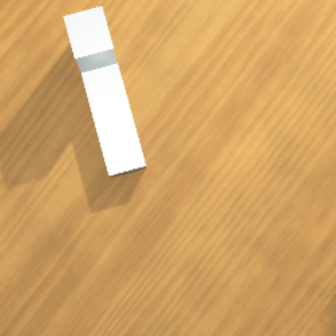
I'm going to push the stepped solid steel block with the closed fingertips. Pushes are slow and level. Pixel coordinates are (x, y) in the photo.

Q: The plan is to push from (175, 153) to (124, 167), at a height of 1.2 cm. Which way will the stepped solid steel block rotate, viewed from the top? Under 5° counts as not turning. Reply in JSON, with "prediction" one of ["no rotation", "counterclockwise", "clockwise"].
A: {"prediction": "clockwise"}
